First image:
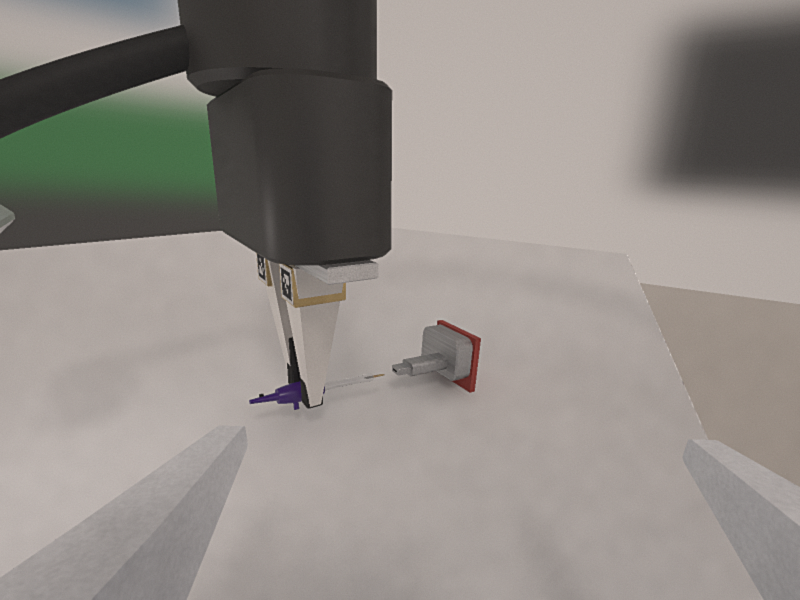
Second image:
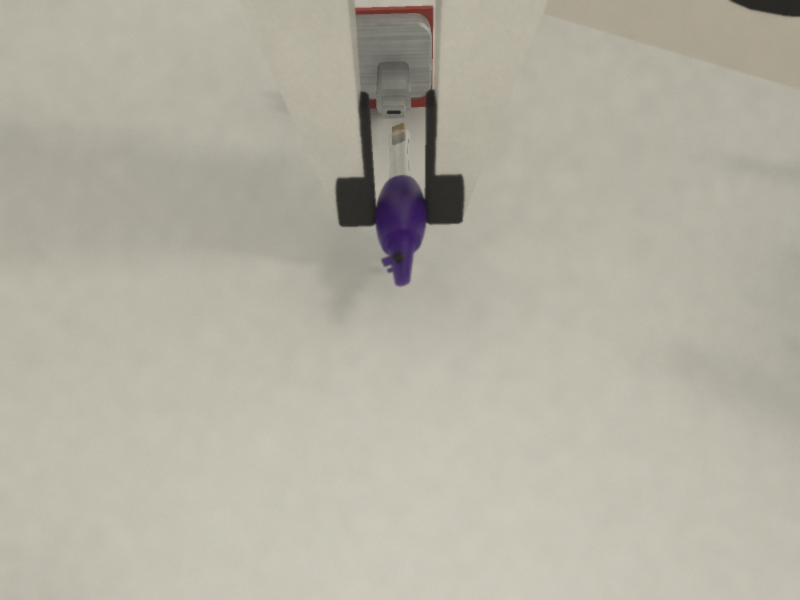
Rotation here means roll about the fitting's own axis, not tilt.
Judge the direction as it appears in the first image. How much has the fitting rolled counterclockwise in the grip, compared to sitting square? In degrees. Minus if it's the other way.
20
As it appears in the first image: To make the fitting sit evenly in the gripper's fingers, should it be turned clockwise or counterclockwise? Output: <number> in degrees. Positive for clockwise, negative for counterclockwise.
20
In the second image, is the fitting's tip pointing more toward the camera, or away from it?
Away
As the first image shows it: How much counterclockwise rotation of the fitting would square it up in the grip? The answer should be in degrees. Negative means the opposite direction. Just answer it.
-20
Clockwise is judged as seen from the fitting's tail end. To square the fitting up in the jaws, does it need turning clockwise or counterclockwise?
Clockwise
